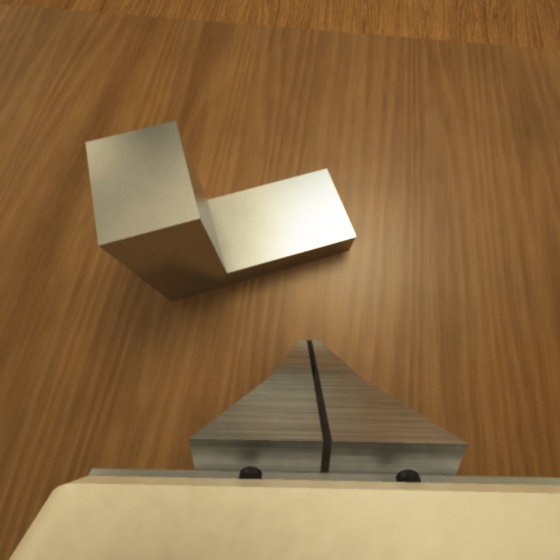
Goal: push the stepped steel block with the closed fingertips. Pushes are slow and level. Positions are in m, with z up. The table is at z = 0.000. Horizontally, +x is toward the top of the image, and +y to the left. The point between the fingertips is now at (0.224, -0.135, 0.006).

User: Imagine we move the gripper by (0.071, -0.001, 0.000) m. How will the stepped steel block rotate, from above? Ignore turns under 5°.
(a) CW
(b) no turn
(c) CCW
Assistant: c

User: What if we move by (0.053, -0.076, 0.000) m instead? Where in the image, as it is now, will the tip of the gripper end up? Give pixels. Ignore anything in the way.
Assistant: (470, 228)

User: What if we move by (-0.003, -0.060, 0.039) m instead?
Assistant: (532, 337)

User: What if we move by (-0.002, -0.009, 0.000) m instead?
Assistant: (331, 348)

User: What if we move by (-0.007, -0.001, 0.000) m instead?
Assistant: (312, 360)
